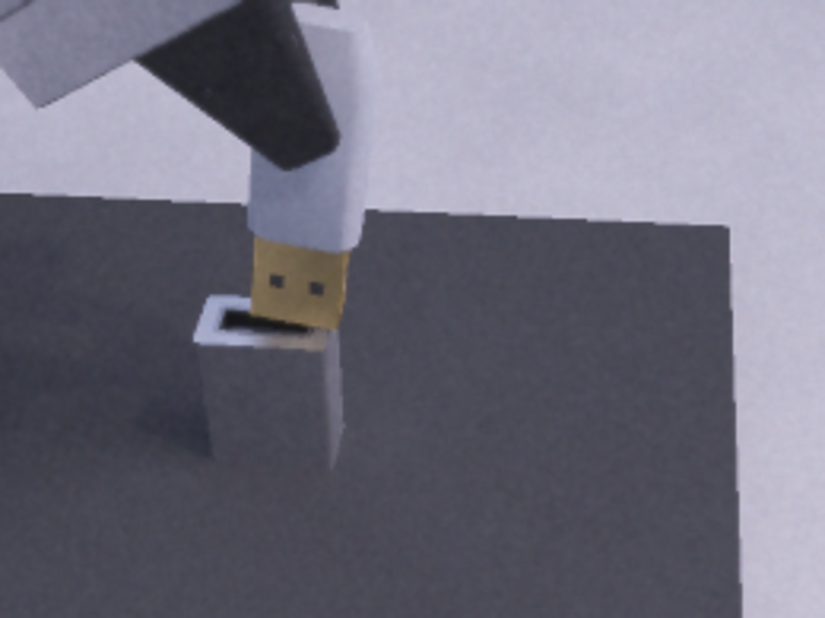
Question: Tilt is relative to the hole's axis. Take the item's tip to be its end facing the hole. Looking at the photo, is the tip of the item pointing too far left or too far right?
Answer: It's pointing too far left.

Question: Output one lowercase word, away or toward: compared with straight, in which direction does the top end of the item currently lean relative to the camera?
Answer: away

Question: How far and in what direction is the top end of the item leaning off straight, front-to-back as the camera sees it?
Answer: 2° away from the camera

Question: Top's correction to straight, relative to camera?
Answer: 2° toward the camera.

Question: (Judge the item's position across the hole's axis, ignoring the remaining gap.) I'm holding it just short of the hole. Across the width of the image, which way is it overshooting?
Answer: To the right.
